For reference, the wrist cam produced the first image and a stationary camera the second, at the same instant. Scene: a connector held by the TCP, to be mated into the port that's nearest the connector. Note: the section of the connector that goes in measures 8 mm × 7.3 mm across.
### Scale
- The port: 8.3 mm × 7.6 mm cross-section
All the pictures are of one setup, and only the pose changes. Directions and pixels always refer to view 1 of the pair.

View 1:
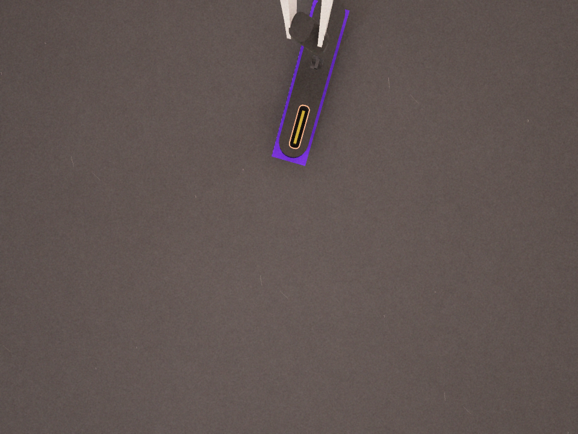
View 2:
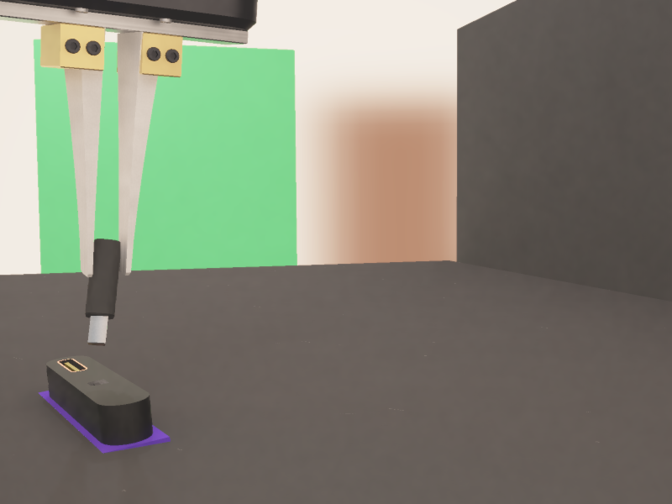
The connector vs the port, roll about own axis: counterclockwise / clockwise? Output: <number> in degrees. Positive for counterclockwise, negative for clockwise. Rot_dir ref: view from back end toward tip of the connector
-17
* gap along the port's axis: 17.8 mm

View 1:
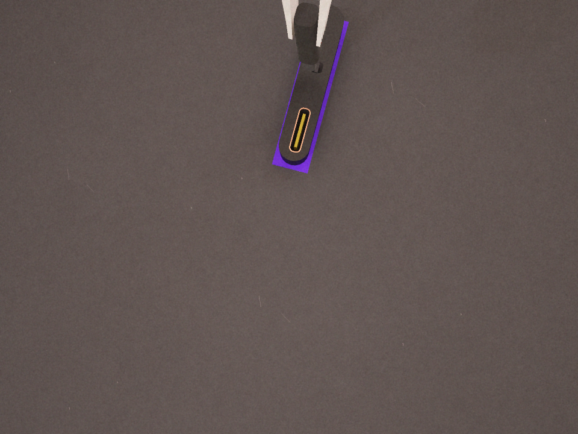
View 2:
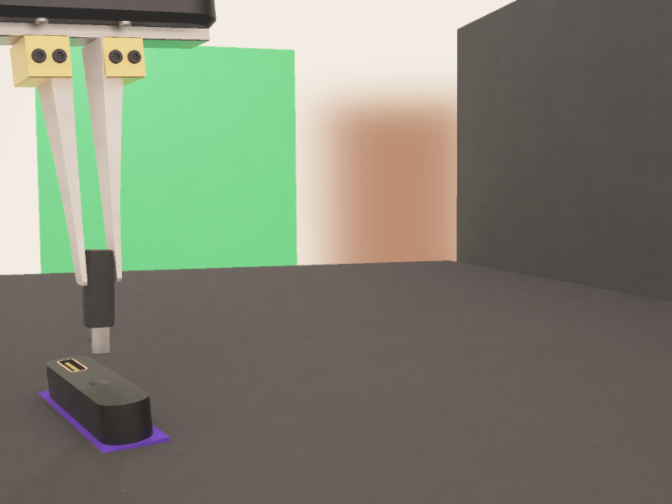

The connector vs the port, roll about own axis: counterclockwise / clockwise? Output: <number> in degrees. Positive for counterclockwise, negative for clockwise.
-1

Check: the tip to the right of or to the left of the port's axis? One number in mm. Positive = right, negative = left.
-4.3
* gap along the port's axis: 11.9 mm

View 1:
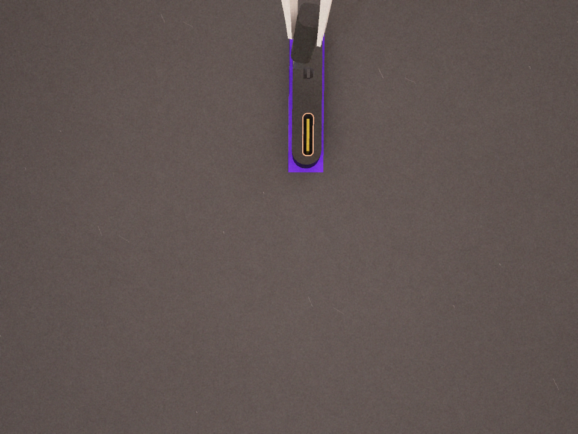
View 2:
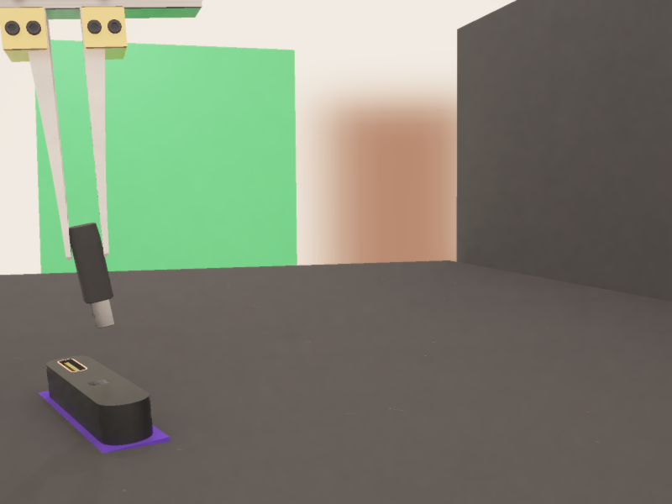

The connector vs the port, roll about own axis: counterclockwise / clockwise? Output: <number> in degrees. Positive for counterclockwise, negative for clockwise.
-6

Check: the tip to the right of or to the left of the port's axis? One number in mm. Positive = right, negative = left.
-6.8
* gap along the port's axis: 23.6 mm
